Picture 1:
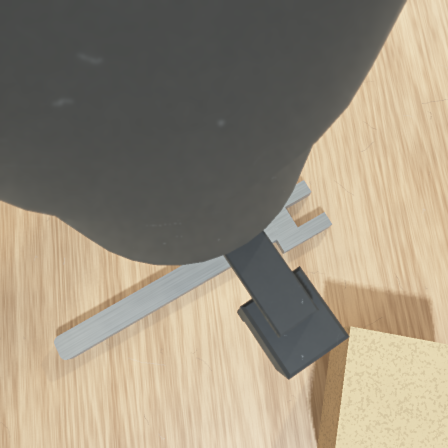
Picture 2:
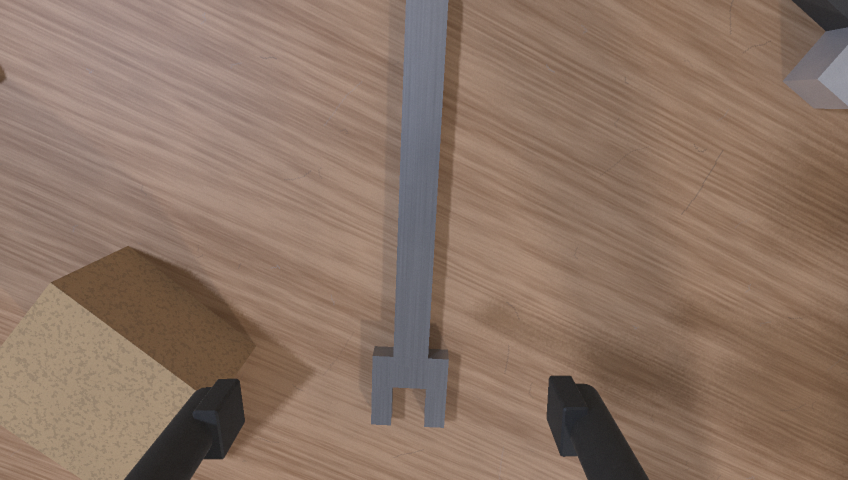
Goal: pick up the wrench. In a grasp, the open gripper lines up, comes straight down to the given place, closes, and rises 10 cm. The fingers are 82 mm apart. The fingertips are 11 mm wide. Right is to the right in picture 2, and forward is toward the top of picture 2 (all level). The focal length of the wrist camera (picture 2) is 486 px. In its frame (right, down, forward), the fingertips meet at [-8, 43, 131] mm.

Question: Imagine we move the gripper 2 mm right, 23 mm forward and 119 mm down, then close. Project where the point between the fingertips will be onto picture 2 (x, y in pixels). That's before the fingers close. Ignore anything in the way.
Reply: [413, 216]

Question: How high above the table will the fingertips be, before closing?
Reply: 7 mm

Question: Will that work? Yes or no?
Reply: Yes

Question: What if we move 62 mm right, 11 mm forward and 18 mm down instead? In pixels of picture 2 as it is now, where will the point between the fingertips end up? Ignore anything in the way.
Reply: [605, 332]

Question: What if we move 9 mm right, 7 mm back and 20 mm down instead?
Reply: [428, 382]

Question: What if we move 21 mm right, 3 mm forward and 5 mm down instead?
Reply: [472, 378]

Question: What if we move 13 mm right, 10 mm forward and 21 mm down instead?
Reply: [439, 331]

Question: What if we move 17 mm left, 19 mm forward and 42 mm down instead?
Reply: [350, 277]

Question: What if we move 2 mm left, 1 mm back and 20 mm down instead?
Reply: [391, 364]

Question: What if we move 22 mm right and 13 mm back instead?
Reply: [475, 441]

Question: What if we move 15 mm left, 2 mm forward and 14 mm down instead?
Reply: [348, 365]
